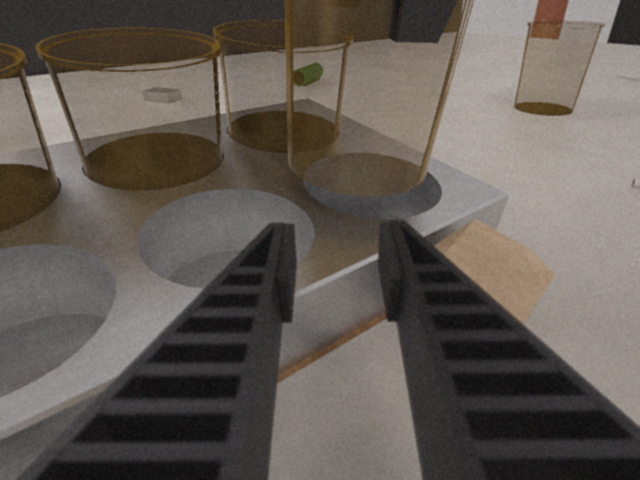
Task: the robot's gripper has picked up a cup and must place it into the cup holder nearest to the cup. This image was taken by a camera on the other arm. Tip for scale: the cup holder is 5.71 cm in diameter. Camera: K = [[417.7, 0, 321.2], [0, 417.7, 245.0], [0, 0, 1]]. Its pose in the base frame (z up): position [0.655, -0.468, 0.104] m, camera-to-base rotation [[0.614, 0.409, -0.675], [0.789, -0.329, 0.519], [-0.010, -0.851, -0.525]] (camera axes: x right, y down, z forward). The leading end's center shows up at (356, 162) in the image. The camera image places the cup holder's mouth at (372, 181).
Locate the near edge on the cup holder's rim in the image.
(368, 217)

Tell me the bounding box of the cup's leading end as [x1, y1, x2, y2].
[288, 136, 425, 196]

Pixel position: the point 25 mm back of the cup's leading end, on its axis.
(364, 97)

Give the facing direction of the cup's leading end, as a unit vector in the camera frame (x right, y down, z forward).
[-0.07, 0.80, 0.59]

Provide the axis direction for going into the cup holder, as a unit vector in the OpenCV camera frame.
[-0.06, 0.80, 0.59]

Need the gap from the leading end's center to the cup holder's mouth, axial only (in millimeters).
10

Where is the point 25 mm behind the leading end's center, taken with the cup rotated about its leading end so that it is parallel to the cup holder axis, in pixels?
(364, 97)

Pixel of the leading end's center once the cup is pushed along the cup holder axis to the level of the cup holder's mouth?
(354, 185)

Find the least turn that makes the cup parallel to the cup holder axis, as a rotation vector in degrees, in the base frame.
[1, 0, 0]

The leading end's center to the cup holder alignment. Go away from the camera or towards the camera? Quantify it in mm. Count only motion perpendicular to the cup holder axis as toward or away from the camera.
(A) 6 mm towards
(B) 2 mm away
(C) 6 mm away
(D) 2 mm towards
C

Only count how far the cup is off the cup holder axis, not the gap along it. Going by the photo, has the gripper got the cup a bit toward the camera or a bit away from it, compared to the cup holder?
A bit toward the camera, 6 mm.

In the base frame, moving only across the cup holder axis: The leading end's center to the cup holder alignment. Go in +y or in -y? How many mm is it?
9 mm +y

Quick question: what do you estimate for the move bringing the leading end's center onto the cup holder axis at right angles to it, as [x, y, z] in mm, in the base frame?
[1.2, 8.9, -0.1]

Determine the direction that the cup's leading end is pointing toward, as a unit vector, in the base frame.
[-0.11, -0.01, -0.99]

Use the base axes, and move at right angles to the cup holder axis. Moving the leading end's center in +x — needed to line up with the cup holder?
Yes

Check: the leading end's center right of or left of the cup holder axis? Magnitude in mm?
7 mm left

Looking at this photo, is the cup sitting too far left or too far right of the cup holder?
It's sitting too far left.
